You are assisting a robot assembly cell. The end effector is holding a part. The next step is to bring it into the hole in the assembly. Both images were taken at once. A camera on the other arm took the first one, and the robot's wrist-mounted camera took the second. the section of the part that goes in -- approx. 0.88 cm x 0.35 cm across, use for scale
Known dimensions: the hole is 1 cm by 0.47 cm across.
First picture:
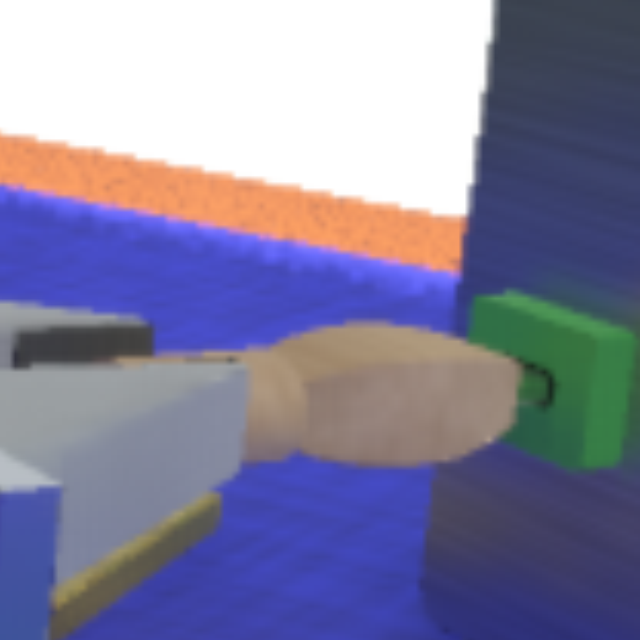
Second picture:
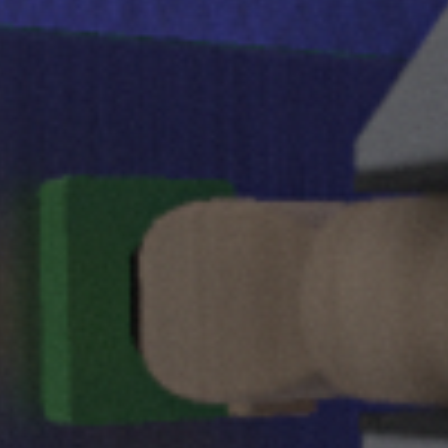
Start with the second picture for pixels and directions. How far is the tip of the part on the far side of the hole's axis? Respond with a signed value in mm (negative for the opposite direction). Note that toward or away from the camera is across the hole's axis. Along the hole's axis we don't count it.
0
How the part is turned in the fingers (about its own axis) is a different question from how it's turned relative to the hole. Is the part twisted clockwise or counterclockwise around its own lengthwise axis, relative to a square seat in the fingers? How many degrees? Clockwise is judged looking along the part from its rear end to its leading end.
0.0°
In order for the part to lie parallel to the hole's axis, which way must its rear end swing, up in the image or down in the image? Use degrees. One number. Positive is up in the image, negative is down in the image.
+0.3
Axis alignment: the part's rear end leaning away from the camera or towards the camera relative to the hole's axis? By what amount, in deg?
away, 0.1°
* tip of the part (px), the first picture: [523, 381]
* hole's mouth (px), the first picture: [525, 381]
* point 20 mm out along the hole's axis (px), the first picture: [391, 393]
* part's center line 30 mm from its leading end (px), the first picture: [316, 400]
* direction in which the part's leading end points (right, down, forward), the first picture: [0.75, -0.02, 0.66]
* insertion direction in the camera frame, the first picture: [0.75, -0.02, 0.66]
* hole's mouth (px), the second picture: [155, 299]
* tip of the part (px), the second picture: [156, 301]
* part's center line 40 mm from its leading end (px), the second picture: [400, 300]
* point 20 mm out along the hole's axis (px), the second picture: [261, 297]
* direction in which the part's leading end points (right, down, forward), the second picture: [-0.59, -0.01, 0.81]
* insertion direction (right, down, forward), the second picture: [-0.59, 0.00, 0.81]
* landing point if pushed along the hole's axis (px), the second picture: [156, 301]
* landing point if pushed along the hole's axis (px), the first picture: [524, 381]
